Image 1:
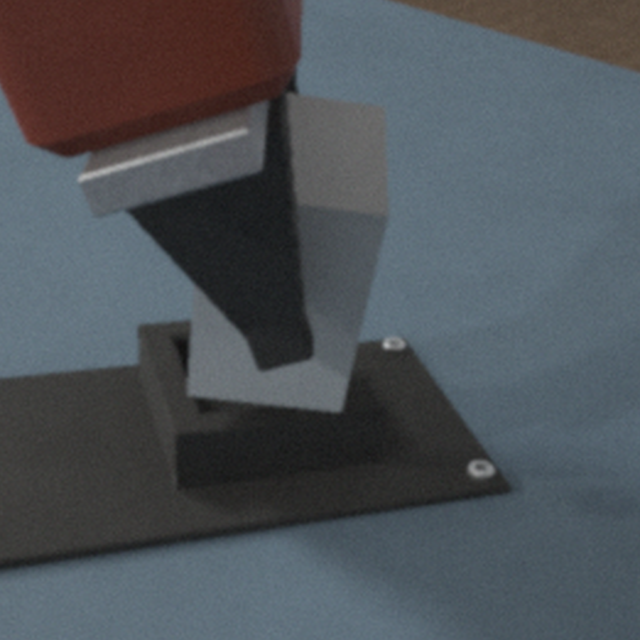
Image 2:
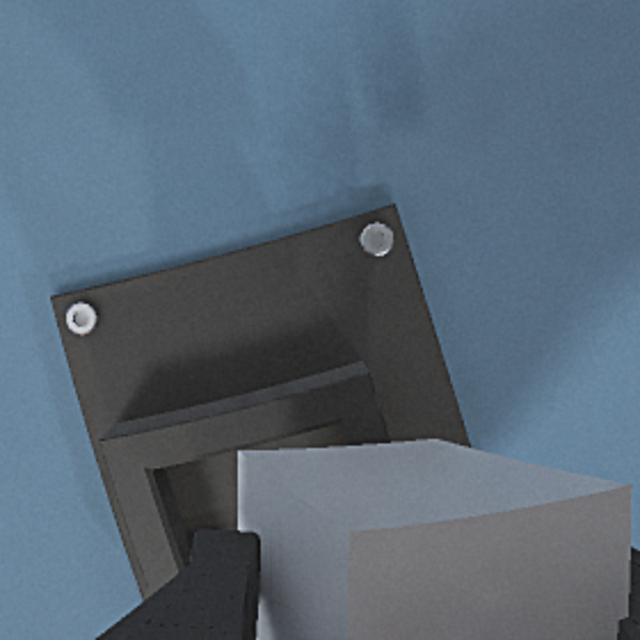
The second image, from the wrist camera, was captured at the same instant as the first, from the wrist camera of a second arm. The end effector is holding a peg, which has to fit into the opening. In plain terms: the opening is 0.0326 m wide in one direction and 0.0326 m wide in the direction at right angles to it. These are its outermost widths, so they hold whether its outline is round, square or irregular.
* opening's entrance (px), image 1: (256, 364)
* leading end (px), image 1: (268, 348)
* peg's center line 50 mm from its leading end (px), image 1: (296, 155)
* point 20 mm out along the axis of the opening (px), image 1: (259, 287)
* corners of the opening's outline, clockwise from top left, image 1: (173, 336), (304, 324), (345, 394), (202, 411)
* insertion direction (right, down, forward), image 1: [-0.08, 0.79, 0.60]
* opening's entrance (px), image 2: (271, 534)
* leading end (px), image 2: (340, 541)
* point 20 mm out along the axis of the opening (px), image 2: (267, 576)
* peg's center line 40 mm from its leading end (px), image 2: (449, 618)
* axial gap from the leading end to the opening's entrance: 10.9 mm
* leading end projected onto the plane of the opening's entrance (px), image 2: (337, 521)
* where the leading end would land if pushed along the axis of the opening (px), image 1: (266, 390)
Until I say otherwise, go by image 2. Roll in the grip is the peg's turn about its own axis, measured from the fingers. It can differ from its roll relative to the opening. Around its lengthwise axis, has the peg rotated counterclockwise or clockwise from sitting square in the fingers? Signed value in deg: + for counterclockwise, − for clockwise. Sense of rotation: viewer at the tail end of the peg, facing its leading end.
1
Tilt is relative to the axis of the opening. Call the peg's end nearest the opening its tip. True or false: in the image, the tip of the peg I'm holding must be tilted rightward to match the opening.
True
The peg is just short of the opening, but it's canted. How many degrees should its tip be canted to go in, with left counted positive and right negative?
-15°
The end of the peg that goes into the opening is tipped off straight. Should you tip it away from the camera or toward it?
toward
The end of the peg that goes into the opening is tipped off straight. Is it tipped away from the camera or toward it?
away
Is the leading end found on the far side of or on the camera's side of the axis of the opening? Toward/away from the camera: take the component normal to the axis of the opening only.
camera's side
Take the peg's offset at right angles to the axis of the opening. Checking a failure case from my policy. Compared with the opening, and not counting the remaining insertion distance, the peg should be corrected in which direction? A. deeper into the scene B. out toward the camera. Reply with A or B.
A
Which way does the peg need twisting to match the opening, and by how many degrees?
Counterclockwise, 17°
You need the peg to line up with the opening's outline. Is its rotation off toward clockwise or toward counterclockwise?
It's off toward clockwise.
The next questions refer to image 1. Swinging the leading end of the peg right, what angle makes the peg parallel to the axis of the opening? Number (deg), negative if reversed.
4
